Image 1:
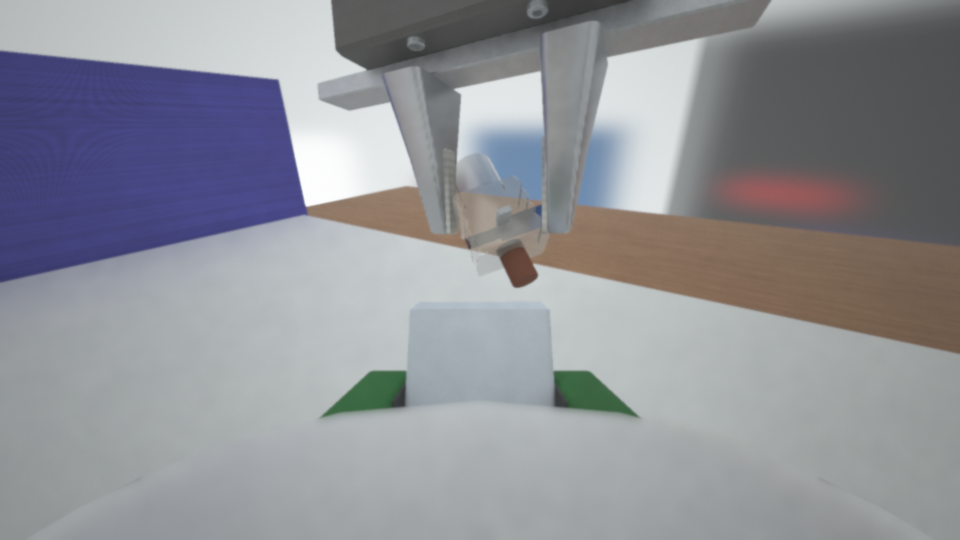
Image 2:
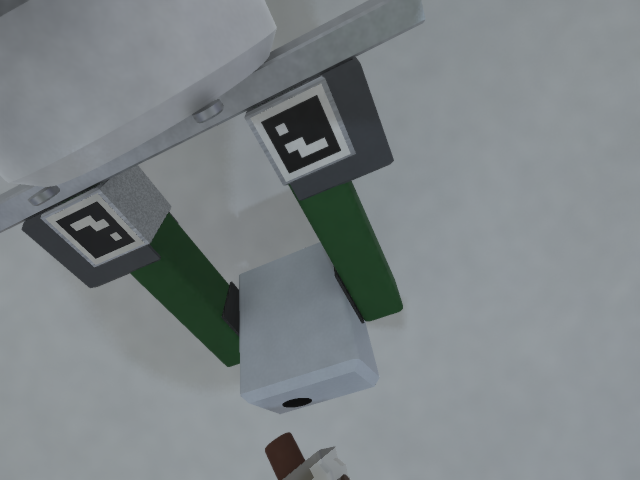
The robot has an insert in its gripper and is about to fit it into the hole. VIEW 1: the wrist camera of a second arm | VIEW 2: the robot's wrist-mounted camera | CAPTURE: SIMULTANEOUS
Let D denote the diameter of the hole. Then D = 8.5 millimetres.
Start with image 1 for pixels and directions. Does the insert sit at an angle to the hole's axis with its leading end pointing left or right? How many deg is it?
22 degrees right
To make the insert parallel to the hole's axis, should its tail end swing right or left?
right
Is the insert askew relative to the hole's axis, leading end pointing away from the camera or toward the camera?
toward
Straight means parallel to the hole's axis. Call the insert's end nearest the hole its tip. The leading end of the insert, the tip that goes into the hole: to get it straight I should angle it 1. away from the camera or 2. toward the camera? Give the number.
1
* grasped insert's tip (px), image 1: (525, 281)
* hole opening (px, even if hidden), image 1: (501, 309)
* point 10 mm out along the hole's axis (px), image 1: (501, 274)
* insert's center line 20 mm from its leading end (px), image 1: (499, 227)
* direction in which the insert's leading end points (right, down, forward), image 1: [0.37, 0.84, -0.39]
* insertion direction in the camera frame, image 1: [0.00, 0.96, -0.27]
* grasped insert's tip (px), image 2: (277, 441)
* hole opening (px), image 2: (297, 402)
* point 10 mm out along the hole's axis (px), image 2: (301, 442)
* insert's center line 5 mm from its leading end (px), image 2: (286, 459)
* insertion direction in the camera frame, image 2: [-0.15, -0.76, 0.63]
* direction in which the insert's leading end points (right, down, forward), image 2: [-0.53, -0.65, 0.55]
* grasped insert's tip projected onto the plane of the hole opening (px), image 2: (275, 409)
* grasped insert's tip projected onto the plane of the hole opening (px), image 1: (527, 309)
